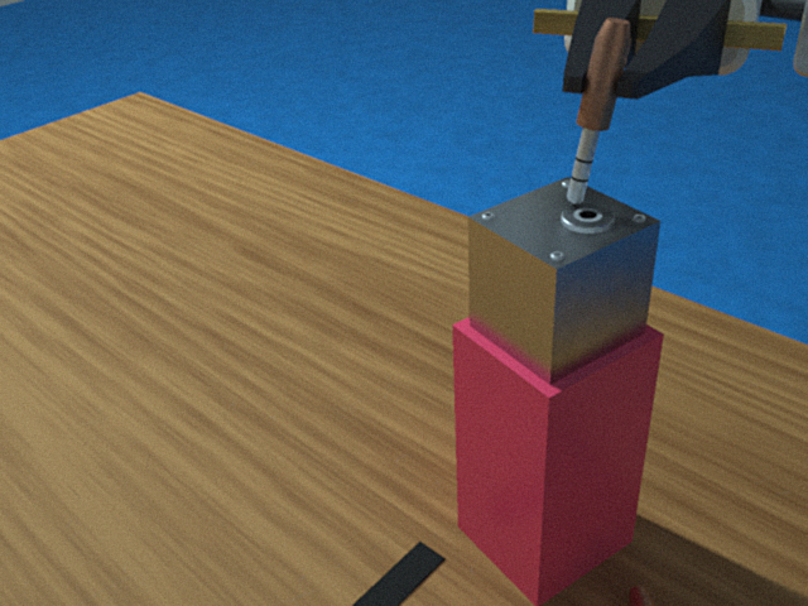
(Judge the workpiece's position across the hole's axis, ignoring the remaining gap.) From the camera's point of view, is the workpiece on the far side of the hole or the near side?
The far side

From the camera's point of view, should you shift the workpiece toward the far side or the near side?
The near side

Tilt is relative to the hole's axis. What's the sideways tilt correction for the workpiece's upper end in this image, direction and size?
Left, 8.9°

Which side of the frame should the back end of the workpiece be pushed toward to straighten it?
Left

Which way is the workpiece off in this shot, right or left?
It's off to the left.

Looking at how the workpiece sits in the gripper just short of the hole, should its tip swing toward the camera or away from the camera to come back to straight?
Its tip should swing 5.5° away from the camera.

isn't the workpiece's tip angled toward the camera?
yes

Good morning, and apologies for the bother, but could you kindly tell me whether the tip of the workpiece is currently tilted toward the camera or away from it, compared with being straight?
Toward
